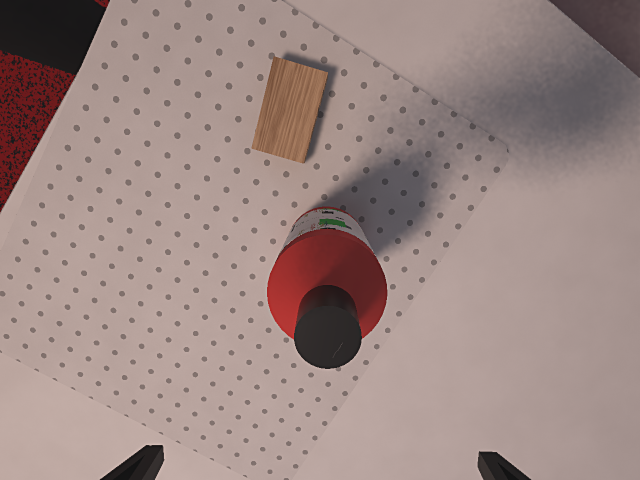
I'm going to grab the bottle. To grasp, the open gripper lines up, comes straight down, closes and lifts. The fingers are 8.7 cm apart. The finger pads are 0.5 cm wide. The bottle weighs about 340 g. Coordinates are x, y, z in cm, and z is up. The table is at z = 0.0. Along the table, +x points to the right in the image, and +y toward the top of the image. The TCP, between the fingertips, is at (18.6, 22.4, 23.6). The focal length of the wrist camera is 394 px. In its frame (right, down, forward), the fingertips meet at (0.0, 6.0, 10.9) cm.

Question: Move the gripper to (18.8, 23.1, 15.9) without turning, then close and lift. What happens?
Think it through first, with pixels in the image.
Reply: Open fingertips: (234, 318) and (421, 321)
Their height above the table: 15.9 cm
Way in: clear.
The fingers overlap it by 2.1 cm from their tips.
Width at the pads: 2.7 cm
Once gripped, the pads press on it head-on.
Weight: about 340 g
Center of mass: (326, 267), 0.2 cm horizontally from the middle of where it's gripped
The pads can hold that.
Answer: It's held firmly, and lifts cleanly.

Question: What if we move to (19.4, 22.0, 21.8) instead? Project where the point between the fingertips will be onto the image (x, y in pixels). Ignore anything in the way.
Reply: (344, 427)

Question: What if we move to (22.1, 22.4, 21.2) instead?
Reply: (425, 404)

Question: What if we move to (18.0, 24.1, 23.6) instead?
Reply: (299, 402)

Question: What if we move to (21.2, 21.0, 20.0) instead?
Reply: (390, 418)

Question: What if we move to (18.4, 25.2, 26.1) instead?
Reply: (310, 428)
